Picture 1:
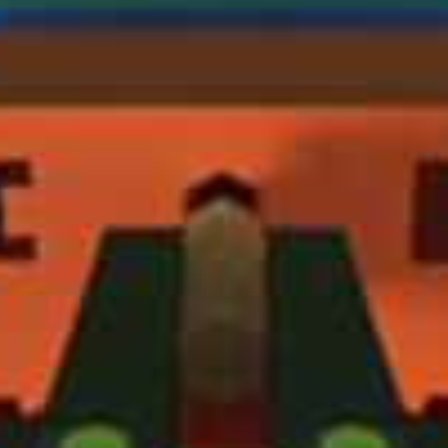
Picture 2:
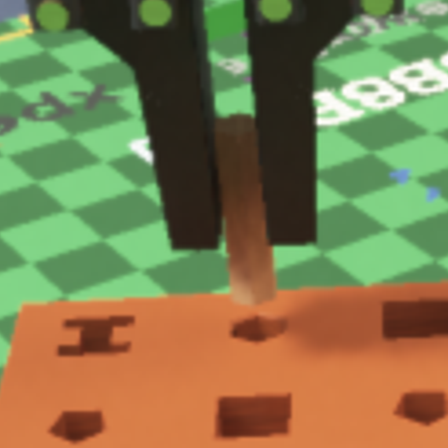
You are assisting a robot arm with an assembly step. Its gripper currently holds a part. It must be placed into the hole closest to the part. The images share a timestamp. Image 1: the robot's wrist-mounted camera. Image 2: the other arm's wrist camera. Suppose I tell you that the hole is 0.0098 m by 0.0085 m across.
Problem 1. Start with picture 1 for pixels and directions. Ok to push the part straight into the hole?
Yes. It's lined up and straight, so guide it straight in.
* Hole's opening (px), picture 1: (223, 211)
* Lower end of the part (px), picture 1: (223, 235)
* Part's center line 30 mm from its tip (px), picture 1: (224, 354)
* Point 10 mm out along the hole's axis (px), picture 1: (223, 243)
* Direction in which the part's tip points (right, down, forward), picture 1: [0.00, -0.35, 0.94]
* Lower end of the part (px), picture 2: (254, 294)
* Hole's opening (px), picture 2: (257, 327)
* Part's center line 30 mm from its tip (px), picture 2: (238, 133)
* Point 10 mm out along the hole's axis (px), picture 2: (252, 276)
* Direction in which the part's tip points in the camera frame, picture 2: [0.02, 0.82, 0.57]
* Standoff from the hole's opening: 7 mm
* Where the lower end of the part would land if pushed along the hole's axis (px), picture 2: (257, 328)
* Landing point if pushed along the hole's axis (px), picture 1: (223, 214)
